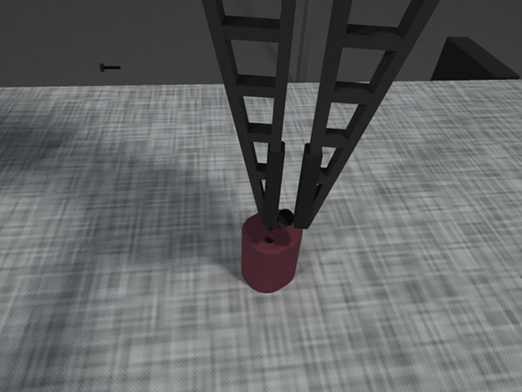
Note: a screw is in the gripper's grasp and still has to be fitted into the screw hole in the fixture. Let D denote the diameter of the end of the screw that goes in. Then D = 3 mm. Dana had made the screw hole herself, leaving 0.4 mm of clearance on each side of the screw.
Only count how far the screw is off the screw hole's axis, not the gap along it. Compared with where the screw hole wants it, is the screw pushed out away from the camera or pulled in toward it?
Pushed out
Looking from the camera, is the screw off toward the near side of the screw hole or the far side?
Far side
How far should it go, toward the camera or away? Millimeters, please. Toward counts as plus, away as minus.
+3.2 mm
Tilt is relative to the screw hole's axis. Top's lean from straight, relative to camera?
23° toward the camera.
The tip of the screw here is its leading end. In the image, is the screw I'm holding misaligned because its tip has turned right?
No
